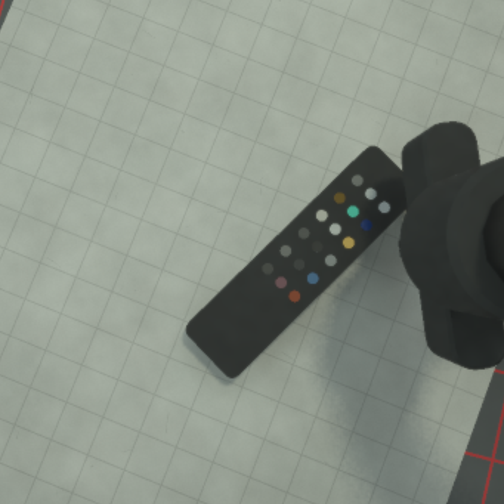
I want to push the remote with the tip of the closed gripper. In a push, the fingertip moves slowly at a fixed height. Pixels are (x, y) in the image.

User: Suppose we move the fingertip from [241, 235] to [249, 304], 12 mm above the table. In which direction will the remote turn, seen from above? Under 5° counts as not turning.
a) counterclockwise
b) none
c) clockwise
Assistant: a
